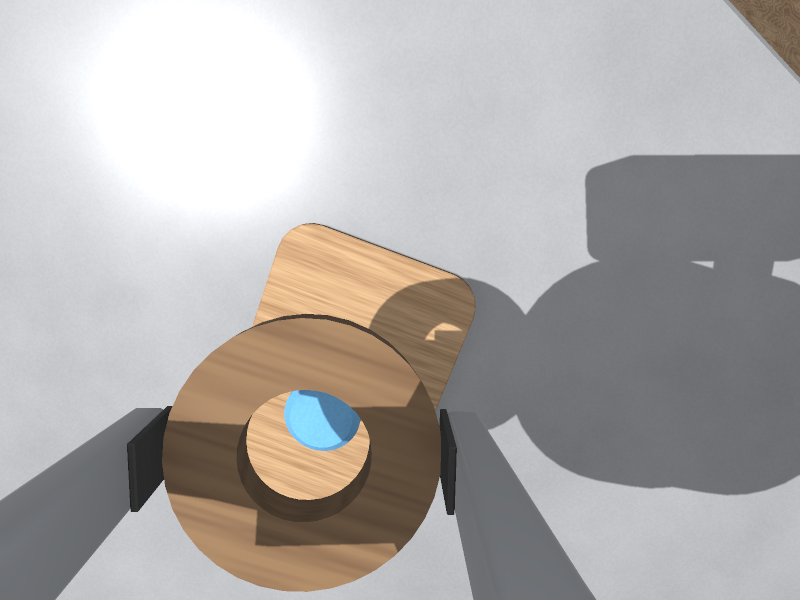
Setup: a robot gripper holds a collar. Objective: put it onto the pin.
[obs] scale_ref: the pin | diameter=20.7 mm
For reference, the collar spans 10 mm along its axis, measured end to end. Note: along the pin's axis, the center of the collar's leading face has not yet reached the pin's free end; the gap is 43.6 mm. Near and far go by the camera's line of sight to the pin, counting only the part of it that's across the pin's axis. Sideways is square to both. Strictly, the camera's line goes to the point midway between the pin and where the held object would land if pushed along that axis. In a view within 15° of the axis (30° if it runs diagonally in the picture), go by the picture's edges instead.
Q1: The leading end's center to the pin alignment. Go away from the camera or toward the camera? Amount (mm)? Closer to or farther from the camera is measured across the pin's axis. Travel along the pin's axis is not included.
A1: away, 16 mm

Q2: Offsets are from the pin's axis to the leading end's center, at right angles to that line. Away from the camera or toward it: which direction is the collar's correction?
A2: Away from the camera.

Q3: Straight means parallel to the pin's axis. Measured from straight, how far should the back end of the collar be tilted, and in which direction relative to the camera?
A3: 12°, away from the camera

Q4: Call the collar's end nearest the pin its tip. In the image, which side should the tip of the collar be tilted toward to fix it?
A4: Right
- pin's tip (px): [320, 418]
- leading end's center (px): [308, 439]
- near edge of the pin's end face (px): [332, 391]
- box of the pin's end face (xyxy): [290, 389, 352, 447]
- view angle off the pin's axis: 26 degrees
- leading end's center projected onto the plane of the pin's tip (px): [339, 364]
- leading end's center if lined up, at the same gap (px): [284, 510]
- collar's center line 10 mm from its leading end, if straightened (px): [297, 465]
